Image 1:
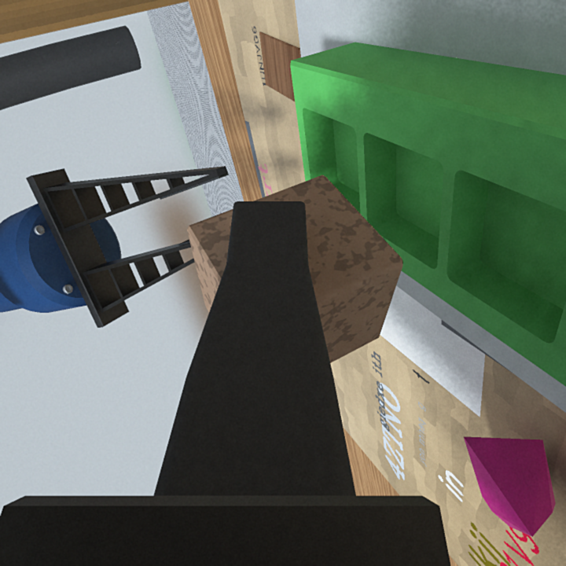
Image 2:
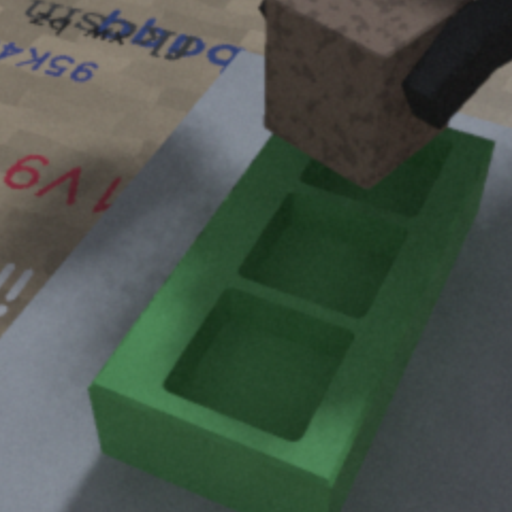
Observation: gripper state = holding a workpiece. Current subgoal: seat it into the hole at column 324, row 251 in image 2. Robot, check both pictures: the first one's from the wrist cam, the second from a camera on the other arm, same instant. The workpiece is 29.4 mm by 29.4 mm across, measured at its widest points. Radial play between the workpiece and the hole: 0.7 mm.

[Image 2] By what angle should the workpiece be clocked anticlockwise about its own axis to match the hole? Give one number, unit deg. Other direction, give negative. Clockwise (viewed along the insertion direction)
18
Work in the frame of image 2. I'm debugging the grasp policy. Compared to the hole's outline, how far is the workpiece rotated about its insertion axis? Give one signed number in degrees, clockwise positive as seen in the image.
18°
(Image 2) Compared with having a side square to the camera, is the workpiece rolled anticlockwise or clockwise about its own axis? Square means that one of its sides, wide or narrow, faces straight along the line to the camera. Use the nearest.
Clockwise
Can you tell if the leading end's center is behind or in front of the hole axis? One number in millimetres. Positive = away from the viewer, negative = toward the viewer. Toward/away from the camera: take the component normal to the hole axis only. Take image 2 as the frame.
14
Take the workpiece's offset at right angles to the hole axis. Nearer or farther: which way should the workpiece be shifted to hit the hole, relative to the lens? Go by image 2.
Nearer
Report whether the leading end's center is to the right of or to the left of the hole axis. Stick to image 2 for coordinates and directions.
Right
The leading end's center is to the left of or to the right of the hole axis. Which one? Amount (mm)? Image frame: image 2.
4 mm right
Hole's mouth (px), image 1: [399, 200]
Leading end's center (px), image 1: [352, 258]
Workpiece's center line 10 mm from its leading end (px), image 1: [315, 275]
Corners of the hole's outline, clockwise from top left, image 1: [363, 131], [444, 163], [436, 271], [367, 226]
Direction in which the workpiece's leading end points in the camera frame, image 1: [0.87, -0.39, 0.29]
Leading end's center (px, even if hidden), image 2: [356, 126]
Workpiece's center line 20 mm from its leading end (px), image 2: [364, 49]
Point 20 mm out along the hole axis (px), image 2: [330, 187]
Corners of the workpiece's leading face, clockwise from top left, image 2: [264, 128], [347, 71], [447, 125], [366, 189]
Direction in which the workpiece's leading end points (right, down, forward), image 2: [-0.02, 0.66, 0.75]
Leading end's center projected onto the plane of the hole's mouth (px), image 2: [347, 210]
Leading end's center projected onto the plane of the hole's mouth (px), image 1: [438, 219]
